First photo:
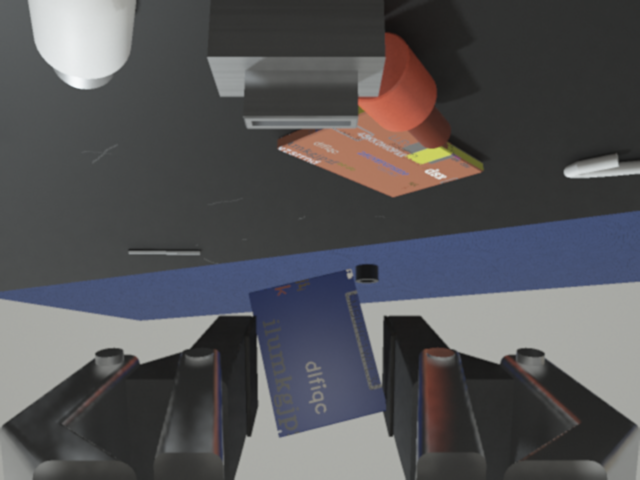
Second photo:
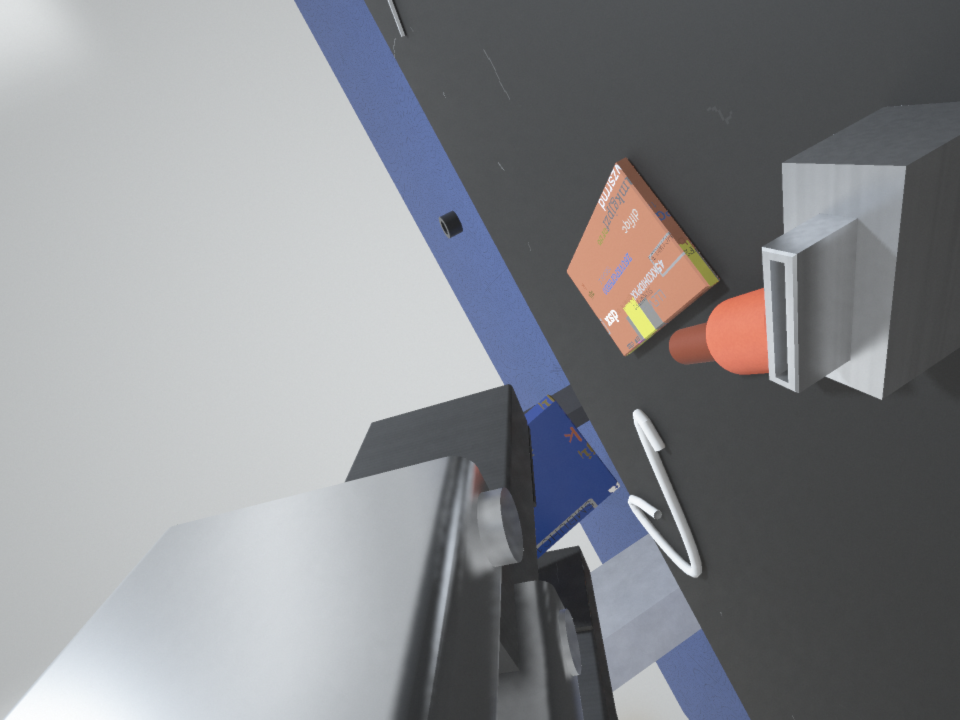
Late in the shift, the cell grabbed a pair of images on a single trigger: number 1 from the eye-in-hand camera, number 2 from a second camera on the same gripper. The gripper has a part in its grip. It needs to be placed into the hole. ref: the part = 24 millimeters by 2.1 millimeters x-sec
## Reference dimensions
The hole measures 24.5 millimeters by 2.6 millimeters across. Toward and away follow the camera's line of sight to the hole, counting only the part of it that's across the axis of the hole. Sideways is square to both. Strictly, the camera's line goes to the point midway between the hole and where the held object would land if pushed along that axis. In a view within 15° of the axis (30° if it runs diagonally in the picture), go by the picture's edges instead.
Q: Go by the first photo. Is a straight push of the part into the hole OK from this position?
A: Not yet. Swing the part's rear end 14 degrees to the left, pivoting on its leading end. Then slide it straight in.
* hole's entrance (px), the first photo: (301, 123)
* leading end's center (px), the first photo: (300, 281)
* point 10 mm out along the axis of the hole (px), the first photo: (300, 160)
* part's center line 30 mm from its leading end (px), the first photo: (331, 414)
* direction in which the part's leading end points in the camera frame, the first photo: [-0.24, -0.94, 0.26]
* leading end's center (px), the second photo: (587, 442)
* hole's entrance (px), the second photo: (779, 325)
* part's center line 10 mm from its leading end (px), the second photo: (540, 484)
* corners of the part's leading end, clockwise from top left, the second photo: (548, 393), (555, 400), (620, 485), (613, 478)
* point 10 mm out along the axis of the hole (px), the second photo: (734, 353)
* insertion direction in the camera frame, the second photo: [0.86, -0.48, 0.15]
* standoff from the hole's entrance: 40 mm
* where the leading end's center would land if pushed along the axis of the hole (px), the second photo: (778, 325)
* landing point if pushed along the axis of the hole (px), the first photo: (301, 123)
